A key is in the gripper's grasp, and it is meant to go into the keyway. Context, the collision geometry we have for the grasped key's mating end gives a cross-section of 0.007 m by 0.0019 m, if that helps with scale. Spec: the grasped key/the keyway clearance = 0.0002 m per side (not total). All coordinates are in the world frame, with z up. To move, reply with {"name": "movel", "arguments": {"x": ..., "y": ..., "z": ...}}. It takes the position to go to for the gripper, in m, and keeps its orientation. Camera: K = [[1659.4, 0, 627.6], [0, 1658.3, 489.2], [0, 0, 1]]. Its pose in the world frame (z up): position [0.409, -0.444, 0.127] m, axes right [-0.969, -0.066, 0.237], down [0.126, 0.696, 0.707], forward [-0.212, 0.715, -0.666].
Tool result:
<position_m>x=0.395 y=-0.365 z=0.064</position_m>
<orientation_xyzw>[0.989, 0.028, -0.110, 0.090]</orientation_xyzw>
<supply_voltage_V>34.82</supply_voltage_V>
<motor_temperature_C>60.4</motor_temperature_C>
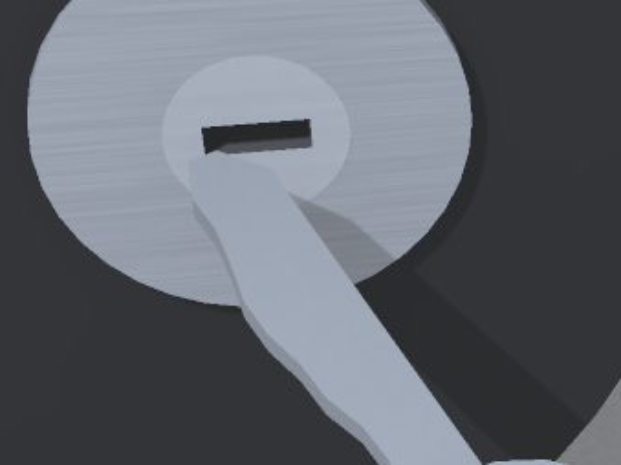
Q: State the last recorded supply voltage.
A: 34.82 V
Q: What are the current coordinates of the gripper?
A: x=0.395 y=-0.365 z=0.064
